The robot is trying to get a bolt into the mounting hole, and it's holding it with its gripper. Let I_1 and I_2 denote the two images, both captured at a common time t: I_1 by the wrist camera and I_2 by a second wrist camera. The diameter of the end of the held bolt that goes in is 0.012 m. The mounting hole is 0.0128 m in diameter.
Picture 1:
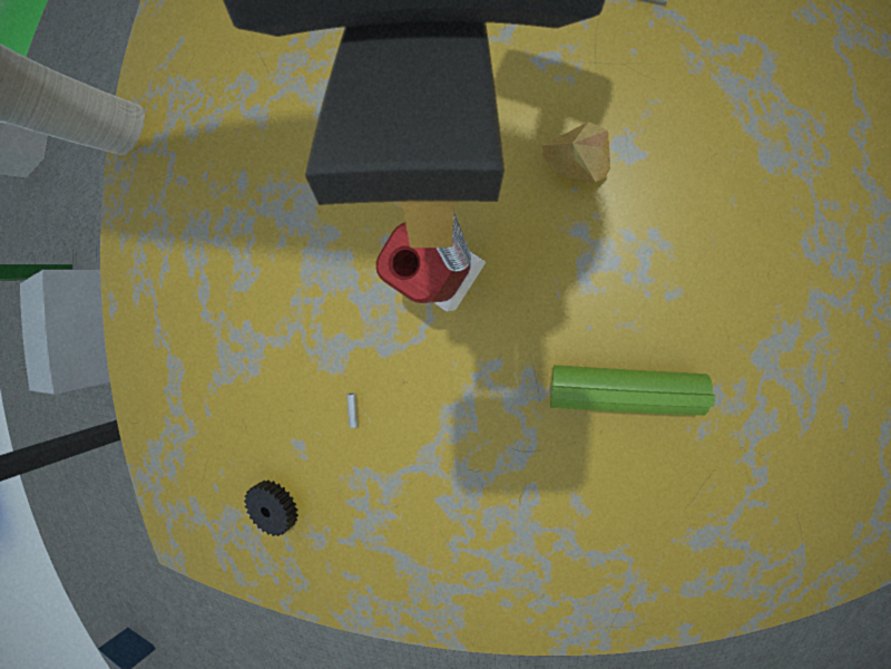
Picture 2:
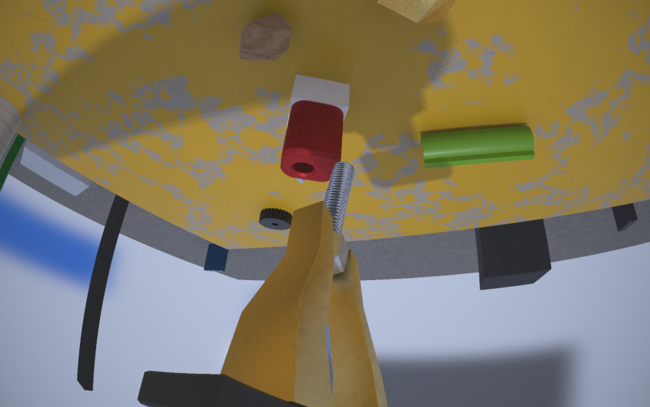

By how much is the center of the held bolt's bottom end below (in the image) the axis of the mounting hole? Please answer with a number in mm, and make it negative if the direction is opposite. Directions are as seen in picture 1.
-8.2
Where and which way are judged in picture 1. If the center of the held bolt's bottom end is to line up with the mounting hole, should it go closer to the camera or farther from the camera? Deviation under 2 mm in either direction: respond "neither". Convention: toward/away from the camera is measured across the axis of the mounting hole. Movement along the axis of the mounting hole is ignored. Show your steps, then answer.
Picture 1: tip at (458, 259), mounting hole at (404, 262)
Picture 2: tip at (344, 169), mounting hole at (303, 169)
Let g be the gap along the axis, d the offset away from picture 1's camera, and s the offset downward in picture 1
s ≈ -8.2 mm
In picture 1 it looks -22.2 mm out along the axis: 0.35 g + 0.94 d + 0.06 s = -22.2
In picture 2 it looks -3.4 mm out along the axis: 0.85 g + 0.12 d + 0.51 s = -3.4
Solving: g = 4.4 mm, d = -24.7 mm
=> farther
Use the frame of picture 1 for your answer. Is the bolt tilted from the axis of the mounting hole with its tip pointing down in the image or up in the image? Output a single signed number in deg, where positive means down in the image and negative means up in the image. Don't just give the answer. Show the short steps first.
Tip at (458, 259)
10 mm back along its center line: (453, 248)
If it were straight, that would be at (452, 257)
The difference has a component of 8.3 px up in the image
At about 2.44 px/mm, that's 8.3 / 2.44 = 3.4 mm
Its rear end leans asin(3.4 / 10) = 20° that way, so its tip points down in the image
=> +20
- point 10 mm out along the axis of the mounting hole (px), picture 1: (396, 261)
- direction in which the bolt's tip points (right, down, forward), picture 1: [0.23, 0.27, 0.94]
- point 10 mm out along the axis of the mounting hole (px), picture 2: (301, 184)
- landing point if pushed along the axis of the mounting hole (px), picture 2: (344, 162)
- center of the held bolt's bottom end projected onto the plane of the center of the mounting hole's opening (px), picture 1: (460, 260)
